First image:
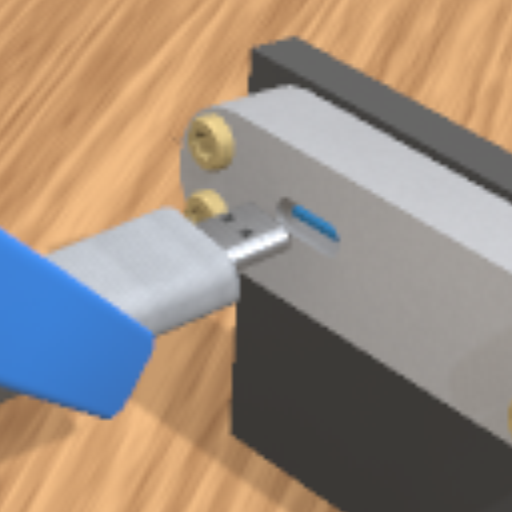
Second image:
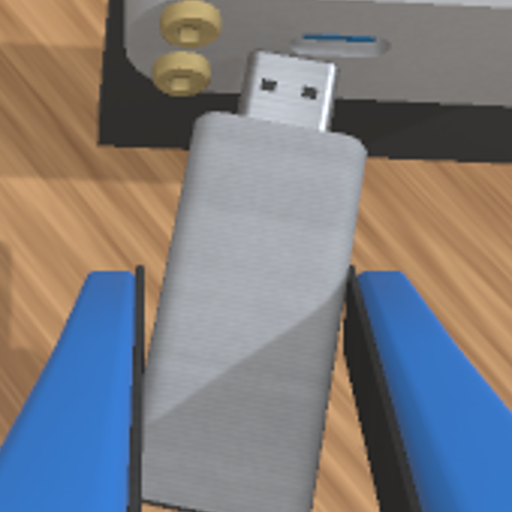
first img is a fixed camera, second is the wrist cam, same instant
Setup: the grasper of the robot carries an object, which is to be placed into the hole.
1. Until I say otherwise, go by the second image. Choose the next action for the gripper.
Tilt the object's back end 12.8° to the right and 10.3° toward the viewer, pivoting on its tip. Twist it 5.0° clockwise, as seen from its back end. Move the object 4.2 mm to the right. Then guide it straight in.
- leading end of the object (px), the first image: (271, 224)
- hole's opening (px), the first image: (307, 227)
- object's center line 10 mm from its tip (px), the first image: (175, 264)
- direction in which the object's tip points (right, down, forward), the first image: [0.87, -0.36, 0.33]
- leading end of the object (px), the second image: (294, 60)
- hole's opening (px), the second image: (340, 45)
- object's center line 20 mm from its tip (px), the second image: (255, 275)
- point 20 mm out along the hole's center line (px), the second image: (357, 247)
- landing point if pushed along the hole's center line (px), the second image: (293, 51)
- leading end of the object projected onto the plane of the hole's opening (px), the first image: (279, 221)
